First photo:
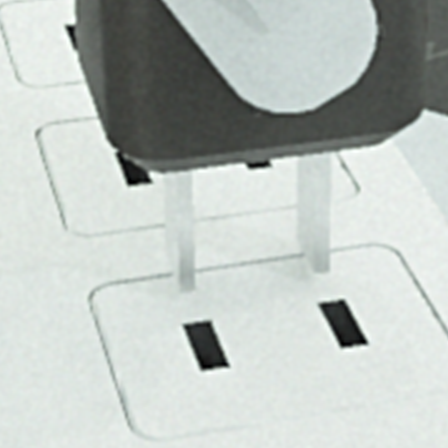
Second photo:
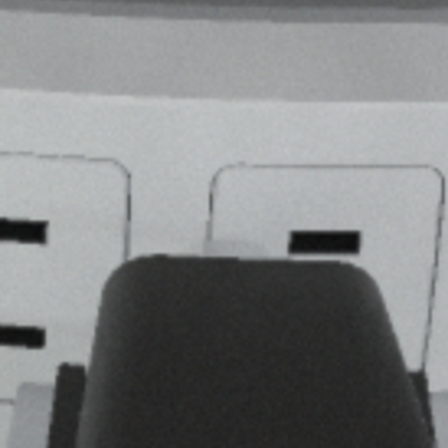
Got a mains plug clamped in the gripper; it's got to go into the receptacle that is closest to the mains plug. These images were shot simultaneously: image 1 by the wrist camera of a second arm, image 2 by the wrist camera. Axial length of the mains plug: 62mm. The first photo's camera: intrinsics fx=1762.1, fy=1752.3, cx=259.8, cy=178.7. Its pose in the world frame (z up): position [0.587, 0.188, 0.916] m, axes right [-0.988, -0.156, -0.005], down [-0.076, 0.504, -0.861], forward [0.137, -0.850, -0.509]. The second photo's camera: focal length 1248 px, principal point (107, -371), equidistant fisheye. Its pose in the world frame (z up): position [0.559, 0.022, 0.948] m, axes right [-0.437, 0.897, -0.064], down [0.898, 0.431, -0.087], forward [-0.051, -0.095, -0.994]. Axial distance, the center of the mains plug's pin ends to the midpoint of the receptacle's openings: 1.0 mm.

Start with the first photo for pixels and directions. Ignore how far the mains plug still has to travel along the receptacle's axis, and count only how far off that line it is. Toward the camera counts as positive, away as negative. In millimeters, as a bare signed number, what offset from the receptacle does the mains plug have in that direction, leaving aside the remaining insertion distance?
-9.3
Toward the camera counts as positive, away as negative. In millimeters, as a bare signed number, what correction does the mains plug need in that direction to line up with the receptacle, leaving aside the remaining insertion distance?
9.3
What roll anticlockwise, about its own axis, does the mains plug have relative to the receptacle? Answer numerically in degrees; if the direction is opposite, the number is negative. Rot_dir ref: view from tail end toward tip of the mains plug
-1
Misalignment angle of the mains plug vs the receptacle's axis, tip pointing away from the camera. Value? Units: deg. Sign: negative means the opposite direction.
0
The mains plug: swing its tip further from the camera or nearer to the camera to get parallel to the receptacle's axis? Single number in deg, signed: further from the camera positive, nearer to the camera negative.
0
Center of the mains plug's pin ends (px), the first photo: (247, 267)
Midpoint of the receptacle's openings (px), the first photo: (274, 334)
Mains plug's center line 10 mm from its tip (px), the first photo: (246, 176)
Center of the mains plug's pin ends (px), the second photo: (228, 300)
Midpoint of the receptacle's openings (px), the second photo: (320, 297)
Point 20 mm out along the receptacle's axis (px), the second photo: (340, 387)
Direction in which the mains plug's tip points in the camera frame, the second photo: [0.06, 0.09, 0.99]
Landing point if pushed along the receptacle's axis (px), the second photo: (228, 296)
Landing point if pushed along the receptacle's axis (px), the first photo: (247, 276)
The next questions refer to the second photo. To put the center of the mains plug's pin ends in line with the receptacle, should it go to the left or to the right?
Right
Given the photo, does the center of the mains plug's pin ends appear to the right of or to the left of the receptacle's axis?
Left
